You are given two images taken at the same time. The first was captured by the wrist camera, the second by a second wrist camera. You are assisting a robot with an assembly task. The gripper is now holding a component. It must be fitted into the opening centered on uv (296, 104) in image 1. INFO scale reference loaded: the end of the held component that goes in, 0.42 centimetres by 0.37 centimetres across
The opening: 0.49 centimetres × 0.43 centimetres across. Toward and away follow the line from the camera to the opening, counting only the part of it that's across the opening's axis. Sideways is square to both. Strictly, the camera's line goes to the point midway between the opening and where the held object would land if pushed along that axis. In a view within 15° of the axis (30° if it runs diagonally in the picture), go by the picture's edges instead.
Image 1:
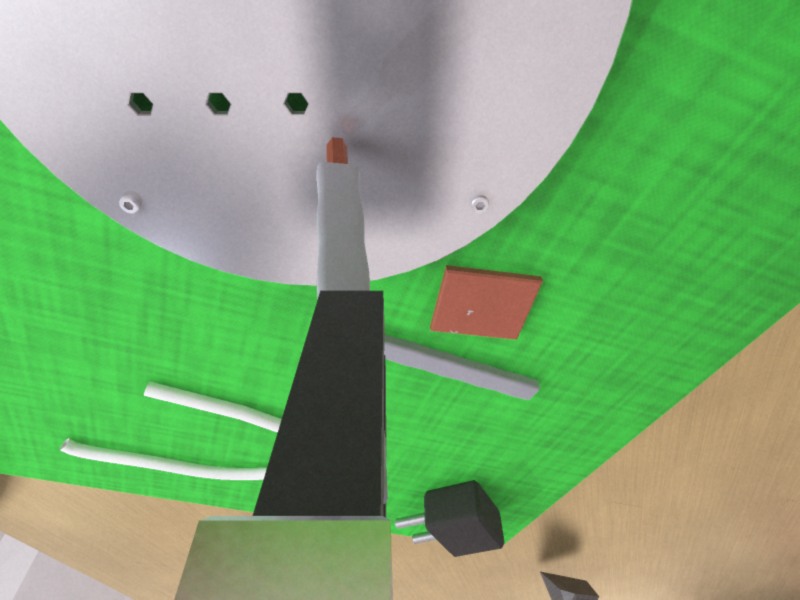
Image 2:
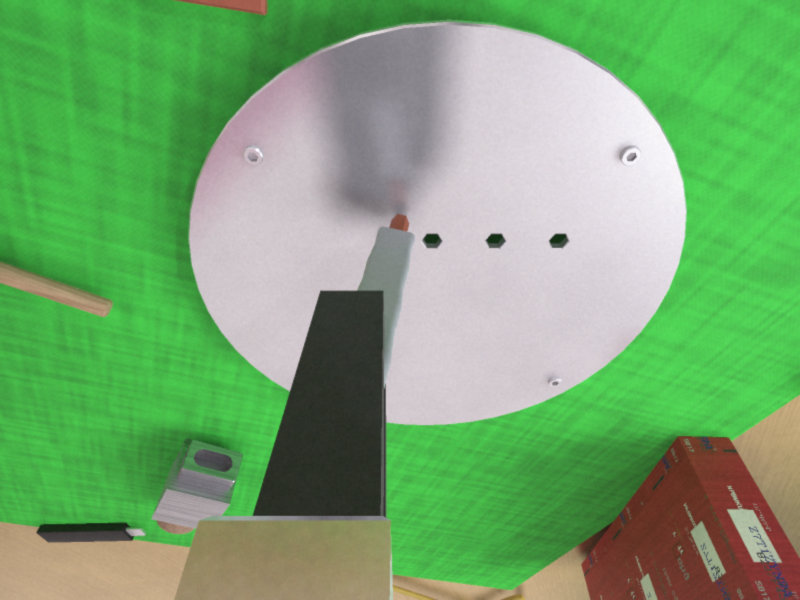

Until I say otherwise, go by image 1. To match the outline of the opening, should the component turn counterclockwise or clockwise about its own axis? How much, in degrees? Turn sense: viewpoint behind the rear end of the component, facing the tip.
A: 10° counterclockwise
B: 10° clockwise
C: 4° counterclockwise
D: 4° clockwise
A
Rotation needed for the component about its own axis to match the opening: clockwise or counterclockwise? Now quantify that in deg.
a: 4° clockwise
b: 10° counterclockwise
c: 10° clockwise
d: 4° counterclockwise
b
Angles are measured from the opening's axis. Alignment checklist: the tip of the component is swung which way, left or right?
left
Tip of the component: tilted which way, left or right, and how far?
10° to the left
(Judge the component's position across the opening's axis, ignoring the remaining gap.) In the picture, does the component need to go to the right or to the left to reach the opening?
It needs to go to the left.
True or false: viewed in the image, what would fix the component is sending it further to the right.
False
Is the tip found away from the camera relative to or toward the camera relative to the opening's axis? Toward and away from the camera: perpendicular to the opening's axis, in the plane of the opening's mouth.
Away
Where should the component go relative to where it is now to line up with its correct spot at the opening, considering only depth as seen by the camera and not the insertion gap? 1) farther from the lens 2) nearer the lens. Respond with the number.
2
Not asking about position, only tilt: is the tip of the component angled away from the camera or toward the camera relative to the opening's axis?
Toward
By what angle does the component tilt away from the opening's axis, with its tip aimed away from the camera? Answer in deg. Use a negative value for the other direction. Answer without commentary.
-6
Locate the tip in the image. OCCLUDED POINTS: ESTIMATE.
[336, 145]
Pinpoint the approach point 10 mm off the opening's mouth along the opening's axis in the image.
[287, 123]
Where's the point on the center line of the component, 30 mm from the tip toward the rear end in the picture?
[341, 246]
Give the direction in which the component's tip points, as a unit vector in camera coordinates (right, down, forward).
[-0.11, -0.77, 0.63]
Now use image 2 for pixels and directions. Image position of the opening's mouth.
[431, 241]
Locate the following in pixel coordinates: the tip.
[400, 221]
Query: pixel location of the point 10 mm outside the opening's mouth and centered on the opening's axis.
[433, 265]
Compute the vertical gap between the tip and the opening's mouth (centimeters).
0.3 cm
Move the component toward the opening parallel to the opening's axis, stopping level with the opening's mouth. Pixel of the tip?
[400, 215]
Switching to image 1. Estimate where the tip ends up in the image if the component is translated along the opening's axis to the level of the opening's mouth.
[337, 139]
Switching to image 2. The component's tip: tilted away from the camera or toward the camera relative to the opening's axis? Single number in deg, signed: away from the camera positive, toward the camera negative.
10
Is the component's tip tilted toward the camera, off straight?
No.
